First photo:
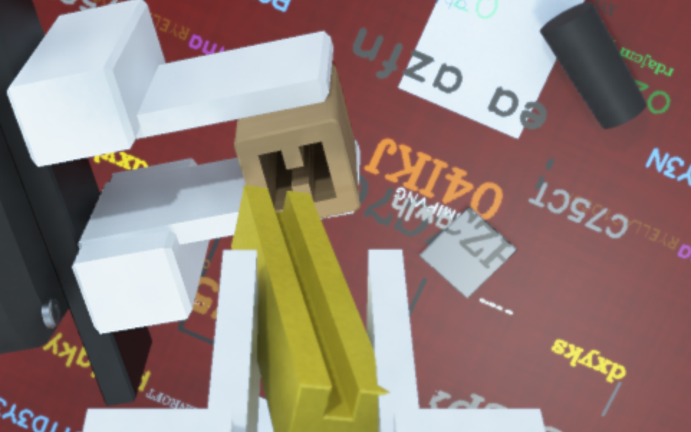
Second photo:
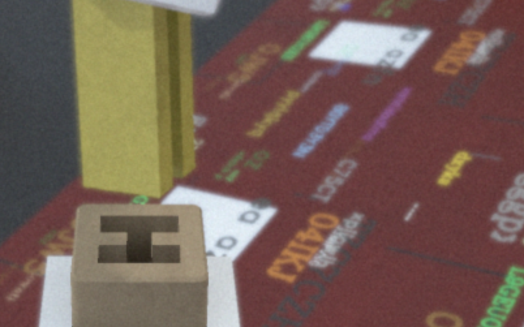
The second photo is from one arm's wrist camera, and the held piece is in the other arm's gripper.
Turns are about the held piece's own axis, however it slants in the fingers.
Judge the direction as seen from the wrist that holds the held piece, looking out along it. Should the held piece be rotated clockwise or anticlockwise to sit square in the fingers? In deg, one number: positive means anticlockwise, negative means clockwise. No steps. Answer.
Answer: 12

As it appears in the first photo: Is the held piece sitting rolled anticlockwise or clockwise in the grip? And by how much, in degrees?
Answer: 12° clockwise

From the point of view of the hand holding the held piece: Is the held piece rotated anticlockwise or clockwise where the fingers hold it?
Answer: Clockwise
